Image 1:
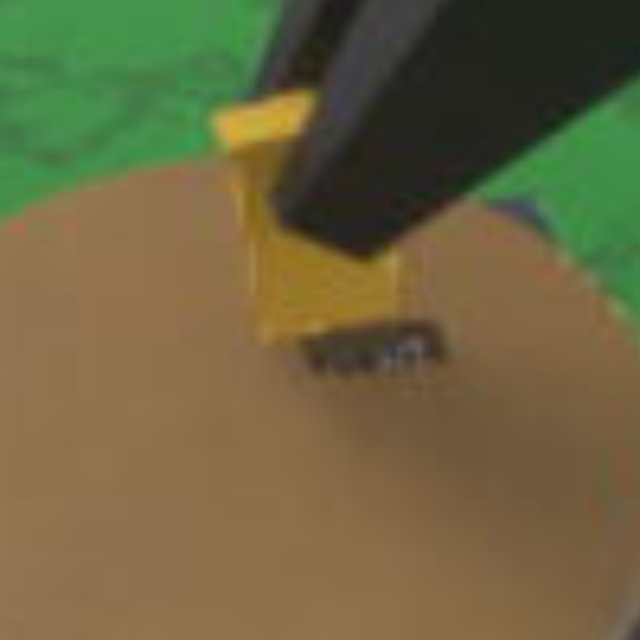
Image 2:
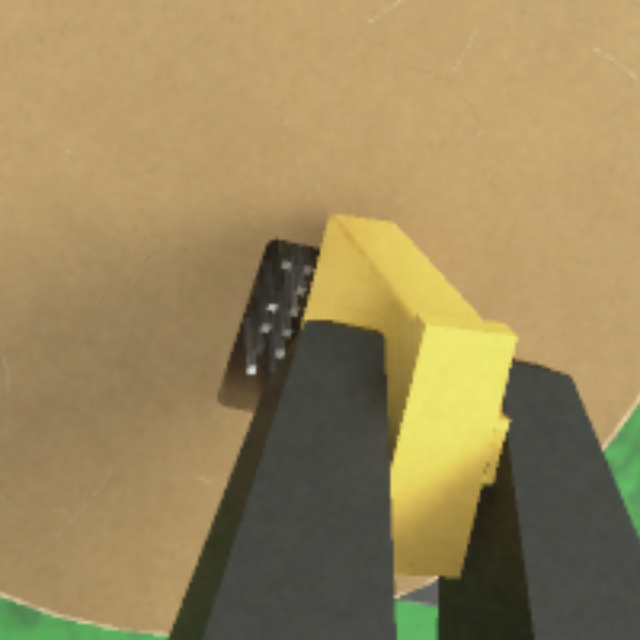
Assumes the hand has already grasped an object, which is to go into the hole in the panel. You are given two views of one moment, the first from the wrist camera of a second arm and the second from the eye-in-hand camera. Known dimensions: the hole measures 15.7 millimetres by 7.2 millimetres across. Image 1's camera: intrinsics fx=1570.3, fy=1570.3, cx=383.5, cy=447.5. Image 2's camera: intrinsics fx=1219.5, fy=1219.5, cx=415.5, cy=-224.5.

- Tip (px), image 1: (328, 313)
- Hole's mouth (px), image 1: (374, 346)
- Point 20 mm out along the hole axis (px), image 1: (388, 199)
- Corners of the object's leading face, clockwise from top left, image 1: (255, 311), (387, 282), (402, 314), (266, 345)
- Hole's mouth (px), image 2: (280, 329)
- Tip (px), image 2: (342, 303)
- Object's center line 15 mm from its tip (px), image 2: (398, 386)
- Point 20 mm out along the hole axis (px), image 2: (298, 481)
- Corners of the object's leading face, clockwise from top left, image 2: (328, 211), (397, 222), (355, 393), (284, 386)
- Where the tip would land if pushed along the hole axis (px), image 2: (339, 291)
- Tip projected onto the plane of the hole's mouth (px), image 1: (327, 326)
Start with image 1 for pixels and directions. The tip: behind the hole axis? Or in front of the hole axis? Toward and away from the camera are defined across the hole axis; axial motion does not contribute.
Behind
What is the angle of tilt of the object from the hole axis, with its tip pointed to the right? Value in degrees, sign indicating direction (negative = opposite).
+9
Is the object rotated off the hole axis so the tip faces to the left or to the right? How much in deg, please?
9° right
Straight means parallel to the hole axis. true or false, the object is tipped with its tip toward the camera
true
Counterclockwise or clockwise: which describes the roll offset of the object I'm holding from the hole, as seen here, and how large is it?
Counterclockwise, 2°.
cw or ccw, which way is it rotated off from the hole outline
ccw
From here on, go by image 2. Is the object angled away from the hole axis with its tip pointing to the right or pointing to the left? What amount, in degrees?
11° left
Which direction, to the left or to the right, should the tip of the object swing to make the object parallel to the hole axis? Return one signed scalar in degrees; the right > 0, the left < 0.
+11
